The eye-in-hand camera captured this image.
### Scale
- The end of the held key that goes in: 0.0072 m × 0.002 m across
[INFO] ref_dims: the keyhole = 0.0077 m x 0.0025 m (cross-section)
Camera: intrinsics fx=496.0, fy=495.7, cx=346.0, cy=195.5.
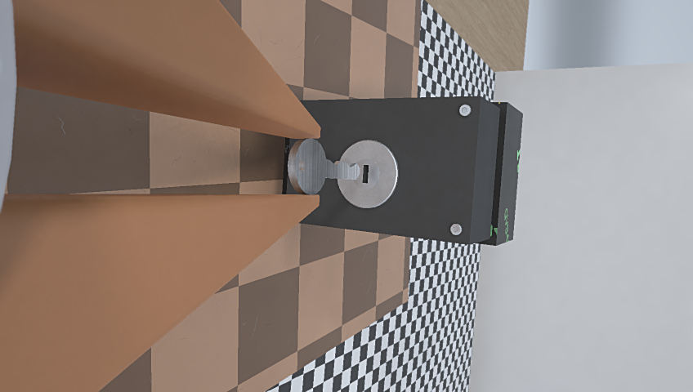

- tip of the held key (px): (357, 171)
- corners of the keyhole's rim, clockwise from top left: (363, 164), (368, 165), (367, 183), (362, 182)
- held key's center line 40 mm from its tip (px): (302, 166)
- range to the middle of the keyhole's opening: 21.2 cm
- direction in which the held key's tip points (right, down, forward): [0.50, 0.00, 0.87]
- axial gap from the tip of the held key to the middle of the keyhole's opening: 7.2 mm
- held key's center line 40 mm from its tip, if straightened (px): (302, 166)
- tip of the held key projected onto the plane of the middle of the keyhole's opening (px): (365, 171)

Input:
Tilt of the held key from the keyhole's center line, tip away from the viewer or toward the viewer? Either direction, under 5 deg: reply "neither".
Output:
neither
